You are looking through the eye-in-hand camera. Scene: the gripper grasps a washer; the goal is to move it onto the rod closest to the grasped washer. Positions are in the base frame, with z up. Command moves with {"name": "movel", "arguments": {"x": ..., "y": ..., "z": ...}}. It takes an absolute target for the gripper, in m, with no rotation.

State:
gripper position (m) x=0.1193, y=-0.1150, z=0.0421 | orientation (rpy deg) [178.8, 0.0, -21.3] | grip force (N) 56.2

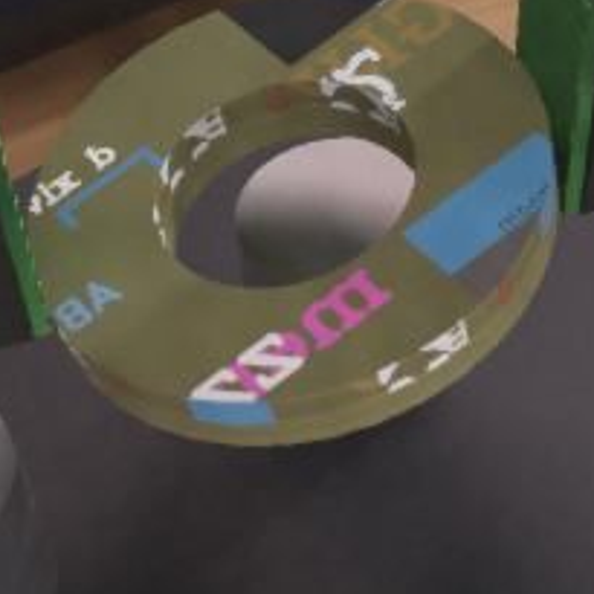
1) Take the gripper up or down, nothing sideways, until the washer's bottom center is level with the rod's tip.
{"name": "movel", "arguments": {"x": 0.1193, "y": -0.1150, "z": 0.0345}}
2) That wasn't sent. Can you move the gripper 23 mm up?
{"name": "movel", "arguments": {"x": 0.1193, "y": -0.1150, "z": 0.0651}}
